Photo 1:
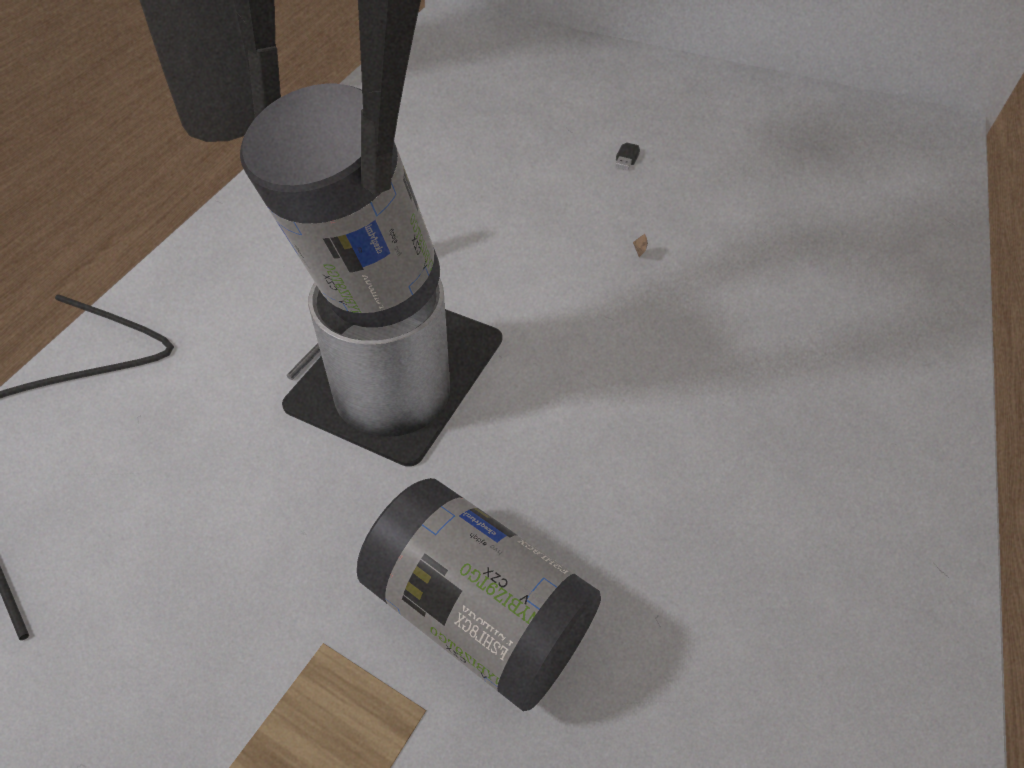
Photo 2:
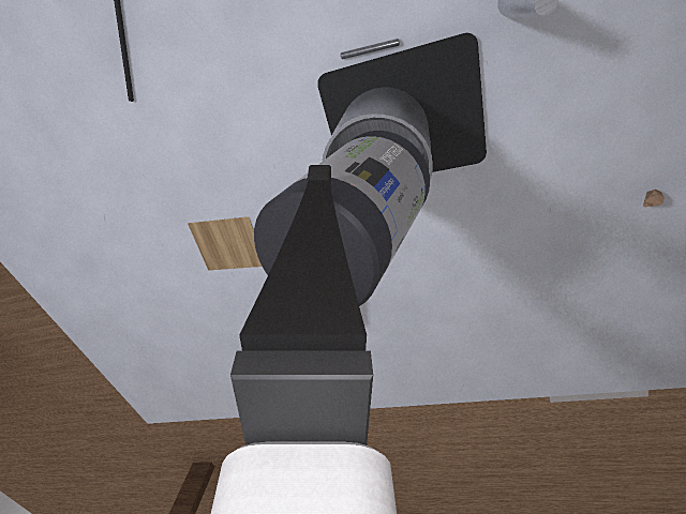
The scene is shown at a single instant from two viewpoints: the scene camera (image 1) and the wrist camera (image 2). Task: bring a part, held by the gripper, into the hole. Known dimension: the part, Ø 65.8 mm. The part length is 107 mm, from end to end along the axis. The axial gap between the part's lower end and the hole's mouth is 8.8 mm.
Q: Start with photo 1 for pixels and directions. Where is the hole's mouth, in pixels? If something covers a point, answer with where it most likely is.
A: (376, 294)
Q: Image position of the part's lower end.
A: (383, 280)
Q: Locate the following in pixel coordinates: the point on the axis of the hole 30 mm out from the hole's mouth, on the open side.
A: (369, 253)
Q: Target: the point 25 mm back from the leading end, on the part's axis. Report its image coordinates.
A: (369, 252)
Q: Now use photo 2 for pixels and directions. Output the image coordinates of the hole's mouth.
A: (375, 170)
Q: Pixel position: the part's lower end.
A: (381, 179)
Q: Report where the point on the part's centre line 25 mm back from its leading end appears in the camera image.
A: (369, 193)
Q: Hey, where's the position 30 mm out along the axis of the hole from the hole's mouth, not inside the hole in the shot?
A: (371, 188)
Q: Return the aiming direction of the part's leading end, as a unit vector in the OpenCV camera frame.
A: [0.41, -0.50, 0.76]
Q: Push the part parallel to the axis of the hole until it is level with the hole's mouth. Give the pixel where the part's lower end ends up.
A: (382, 174)
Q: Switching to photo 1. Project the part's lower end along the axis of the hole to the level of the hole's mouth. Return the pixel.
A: (385, 291)
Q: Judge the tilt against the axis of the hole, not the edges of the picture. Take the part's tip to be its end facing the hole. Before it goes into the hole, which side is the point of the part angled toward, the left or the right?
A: It's angled toward the right.
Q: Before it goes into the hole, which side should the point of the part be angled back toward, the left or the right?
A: It should be angled back toward the left.
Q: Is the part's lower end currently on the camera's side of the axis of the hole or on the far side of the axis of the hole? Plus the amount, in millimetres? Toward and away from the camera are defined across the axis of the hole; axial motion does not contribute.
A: 1.0 mm to the far side
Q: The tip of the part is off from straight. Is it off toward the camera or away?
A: away
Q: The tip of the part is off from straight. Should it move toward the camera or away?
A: toward
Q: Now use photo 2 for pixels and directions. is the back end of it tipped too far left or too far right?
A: left
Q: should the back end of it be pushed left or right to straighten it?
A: right
